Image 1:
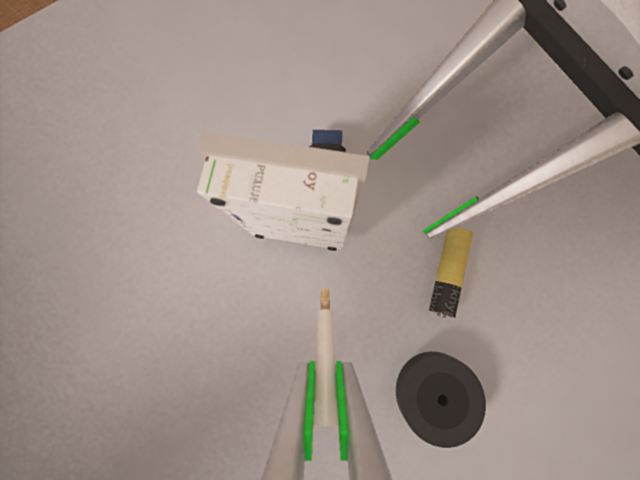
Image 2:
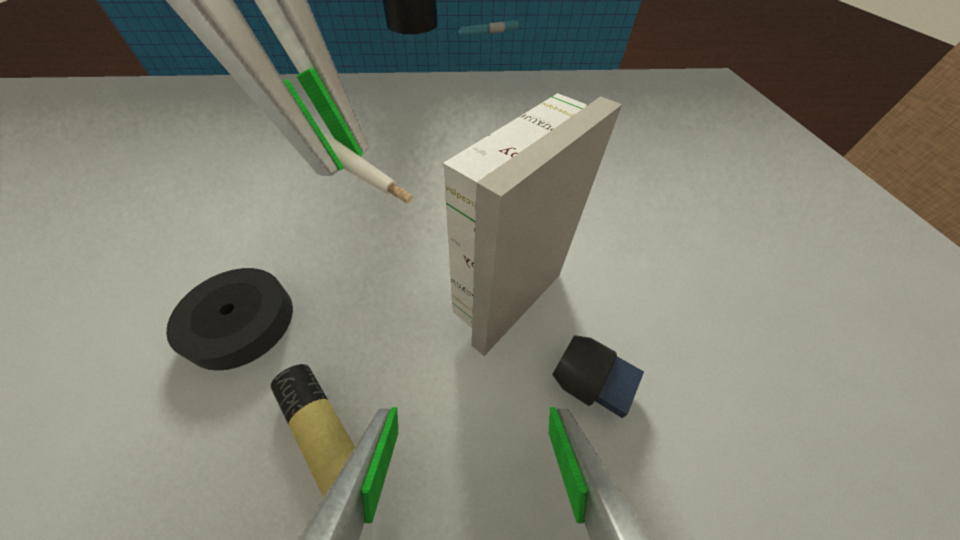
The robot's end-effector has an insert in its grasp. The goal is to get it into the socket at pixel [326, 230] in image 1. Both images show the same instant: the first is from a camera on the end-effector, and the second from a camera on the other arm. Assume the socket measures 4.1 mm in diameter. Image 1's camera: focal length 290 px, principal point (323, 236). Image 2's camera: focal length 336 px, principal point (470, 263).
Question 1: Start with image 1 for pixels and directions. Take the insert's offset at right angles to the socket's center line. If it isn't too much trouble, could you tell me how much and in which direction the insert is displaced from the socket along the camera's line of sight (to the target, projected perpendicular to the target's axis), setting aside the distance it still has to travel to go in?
3.7 mm away from the camera

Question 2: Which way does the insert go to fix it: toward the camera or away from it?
Toward the camera, 3.7 mm.

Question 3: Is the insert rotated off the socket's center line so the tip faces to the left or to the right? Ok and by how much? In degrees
9° left

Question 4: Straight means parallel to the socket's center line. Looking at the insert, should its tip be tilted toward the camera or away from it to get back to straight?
toward

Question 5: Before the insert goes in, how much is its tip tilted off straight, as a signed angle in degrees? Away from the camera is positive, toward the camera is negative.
+12°

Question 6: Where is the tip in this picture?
(325, 289)

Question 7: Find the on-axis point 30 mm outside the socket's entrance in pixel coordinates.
(313, 302)

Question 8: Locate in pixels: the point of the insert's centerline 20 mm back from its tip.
(325, 340)

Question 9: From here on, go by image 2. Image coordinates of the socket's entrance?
(465, 218)

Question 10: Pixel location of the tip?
(409, 199)

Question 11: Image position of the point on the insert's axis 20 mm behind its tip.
(366, 172)

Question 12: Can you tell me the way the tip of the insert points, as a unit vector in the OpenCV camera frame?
[0.83, 0.54, -0.17]

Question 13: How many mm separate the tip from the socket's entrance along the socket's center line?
24.2 mm

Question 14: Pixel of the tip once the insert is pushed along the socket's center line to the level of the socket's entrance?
(457, 232)

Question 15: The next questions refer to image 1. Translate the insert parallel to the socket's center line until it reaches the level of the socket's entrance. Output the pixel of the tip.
(334, 233)
